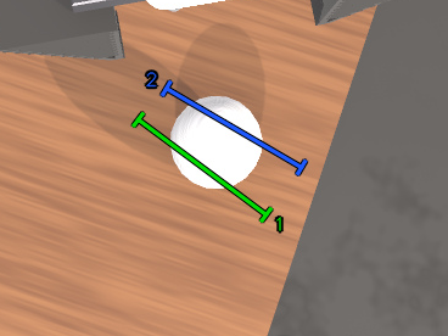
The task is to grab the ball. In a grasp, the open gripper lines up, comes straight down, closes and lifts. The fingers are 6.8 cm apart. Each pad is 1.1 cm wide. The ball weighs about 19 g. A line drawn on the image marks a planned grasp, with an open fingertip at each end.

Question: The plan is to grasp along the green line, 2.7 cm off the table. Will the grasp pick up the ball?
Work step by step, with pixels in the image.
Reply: Open fingertips: [138, 119] and [266, 214]
Way in: clear.
The fingers overlap it by 1.0 cm from their tips.
They meet a corner or a slope.
That's too steep for friction to hold.
Answer: No
